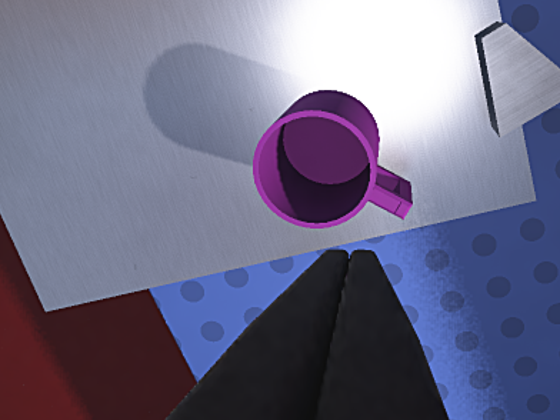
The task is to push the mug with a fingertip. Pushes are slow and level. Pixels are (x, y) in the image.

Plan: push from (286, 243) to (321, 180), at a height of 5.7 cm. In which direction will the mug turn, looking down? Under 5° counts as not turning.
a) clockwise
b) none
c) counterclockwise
b
